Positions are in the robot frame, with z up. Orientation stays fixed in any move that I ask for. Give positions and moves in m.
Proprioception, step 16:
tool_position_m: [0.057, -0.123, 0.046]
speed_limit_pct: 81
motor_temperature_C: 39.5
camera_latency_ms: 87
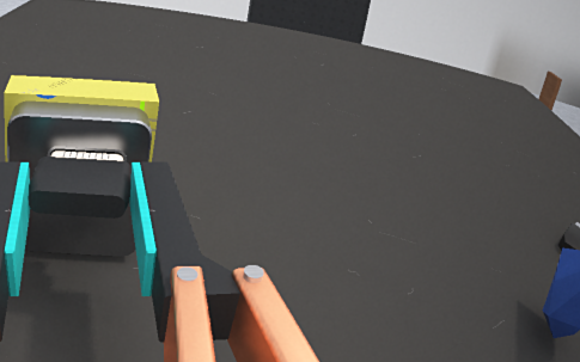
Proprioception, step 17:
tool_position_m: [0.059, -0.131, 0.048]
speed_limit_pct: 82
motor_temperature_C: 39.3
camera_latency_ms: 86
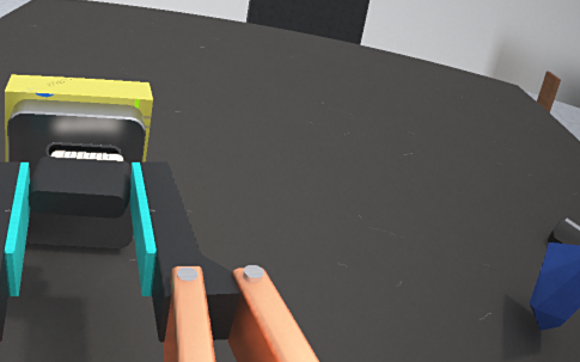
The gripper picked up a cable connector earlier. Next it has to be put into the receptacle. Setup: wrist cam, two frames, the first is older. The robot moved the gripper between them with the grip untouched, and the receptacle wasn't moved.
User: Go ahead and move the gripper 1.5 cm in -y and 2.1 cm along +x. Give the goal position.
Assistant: [0.080, -0.146, 0.048]

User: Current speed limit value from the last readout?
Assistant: 82%

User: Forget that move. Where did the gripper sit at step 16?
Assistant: [0.057, -0.123, 0.046]
